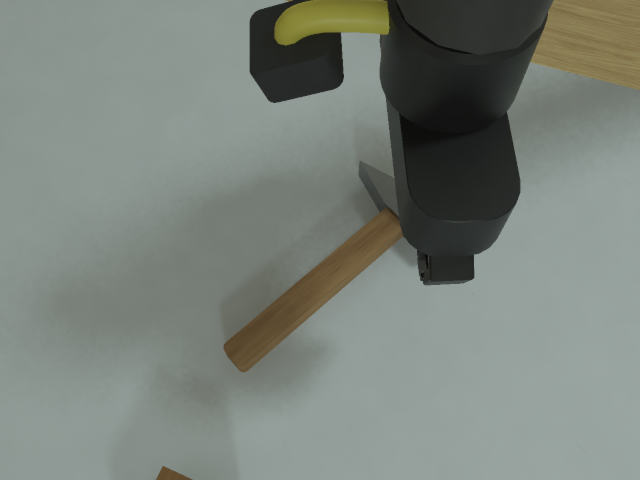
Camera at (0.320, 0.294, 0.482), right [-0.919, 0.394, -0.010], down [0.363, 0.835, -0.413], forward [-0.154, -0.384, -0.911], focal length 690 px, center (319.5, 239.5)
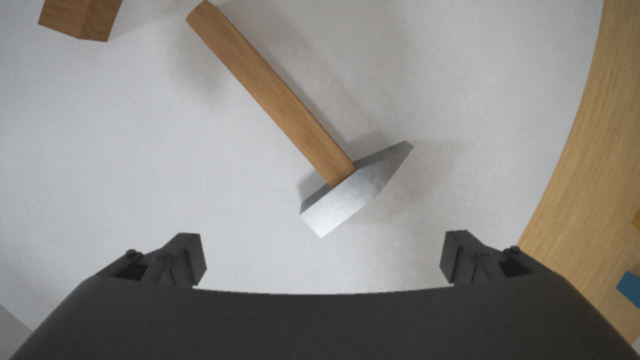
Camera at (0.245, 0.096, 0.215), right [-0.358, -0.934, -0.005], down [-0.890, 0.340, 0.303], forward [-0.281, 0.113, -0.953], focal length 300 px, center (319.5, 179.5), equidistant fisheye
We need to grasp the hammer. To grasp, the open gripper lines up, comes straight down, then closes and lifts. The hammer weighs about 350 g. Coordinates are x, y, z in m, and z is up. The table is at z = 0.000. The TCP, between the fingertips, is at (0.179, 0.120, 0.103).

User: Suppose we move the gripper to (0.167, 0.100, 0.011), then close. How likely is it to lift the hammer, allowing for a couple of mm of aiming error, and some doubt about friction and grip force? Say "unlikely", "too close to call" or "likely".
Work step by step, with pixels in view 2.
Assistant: Open fingertips: (278, 193) and (425, 191)
Their height above the table: 0.011 m
Way in: clear.
The fingers overlap it by 0.012 m from their tips.
Width at the pads: 0.048 m
Once gripped, the pads press on it about 30° from head-on.
Weight: about 350 g
Center of mass: (341, 180), 0.009 m horizontally from the middle of where it's gripped
The pads can hold that.
Answer: likely

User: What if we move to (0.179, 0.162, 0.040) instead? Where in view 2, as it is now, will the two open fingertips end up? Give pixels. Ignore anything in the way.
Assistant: (187, 220) and (347, 222)

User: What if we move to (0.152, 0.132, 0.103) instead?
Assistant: (212, 300) and (428, 299)

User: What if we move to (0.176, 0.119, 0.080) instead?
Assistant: (223, 234) and (430, 232)

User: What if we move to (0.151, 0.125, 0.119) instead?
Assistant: (216, 320) and (452, 315)
